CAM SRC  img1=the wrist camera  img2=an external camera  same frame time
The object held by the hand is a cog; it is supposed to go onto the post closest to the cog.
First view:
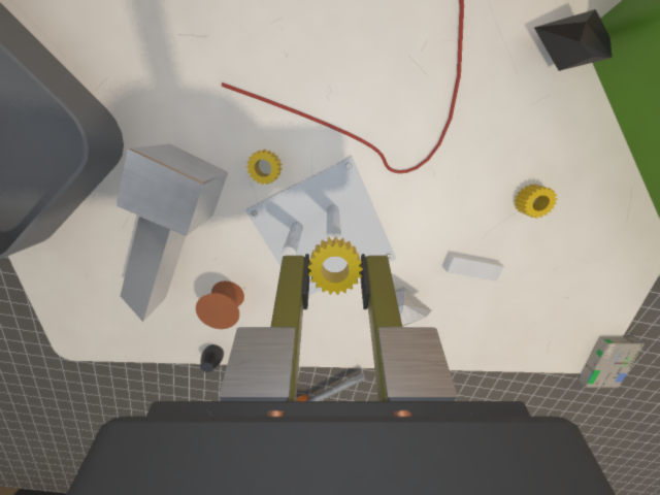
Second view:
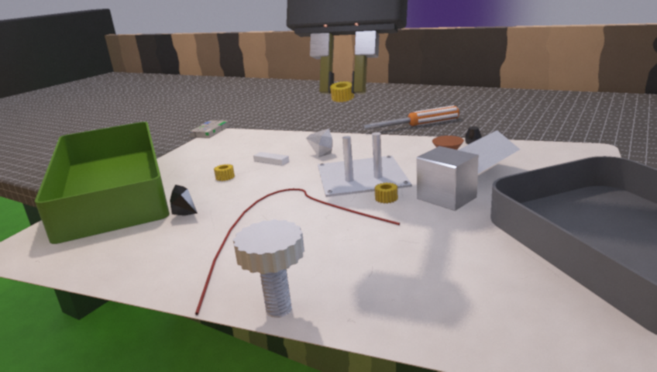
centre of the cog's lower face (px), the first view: (334, 260)
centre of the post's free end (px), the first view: (333, 233)
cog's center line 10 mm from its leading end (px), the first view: (335, 267)
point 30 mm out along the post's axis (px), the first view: (334, 252)
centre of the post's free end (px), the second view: (346, 137)
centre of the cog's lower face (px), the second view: (343, 97)
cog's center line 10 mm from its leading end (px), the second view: (342, 89)
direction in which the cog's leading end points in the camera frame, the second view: [0.12, 0.84, 0.53]
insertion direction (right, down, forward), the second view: [0.08, 0.91, 0.40]
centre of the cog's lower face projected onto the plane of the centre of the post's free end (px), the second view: (345, 137)
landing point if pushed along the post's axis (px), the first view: (333, 229)

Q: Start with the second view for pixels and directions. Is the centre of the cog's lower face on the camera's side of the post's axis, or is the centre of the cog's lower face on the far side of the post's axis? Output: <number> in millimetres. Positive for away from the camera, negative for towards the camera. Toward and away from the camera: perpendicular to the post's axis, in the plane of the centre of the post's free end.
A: -2.5

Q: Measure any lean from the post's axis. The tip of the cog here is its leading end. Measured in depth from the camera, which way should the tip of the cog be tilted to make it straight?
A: Toward the camera

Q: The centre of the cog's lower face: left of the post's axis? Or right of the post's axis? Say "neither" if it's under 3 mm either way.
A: neither

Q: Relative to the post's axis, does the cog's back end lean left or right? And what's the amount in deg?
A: 2 degrees left
